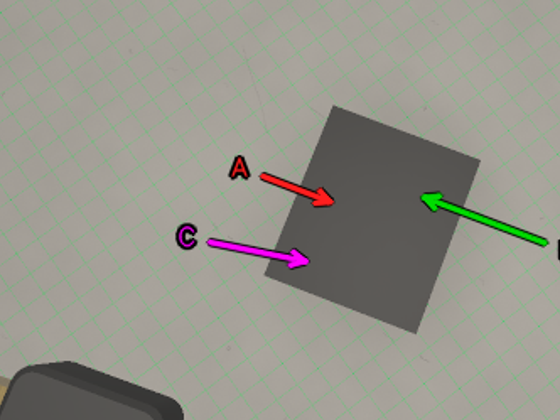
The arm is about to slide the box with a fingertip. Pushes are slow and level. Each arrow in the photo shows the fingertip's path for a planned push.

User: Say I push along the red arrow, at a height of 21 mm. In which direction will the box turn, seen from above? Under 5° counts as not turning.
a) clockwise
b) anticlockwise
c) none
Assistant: c
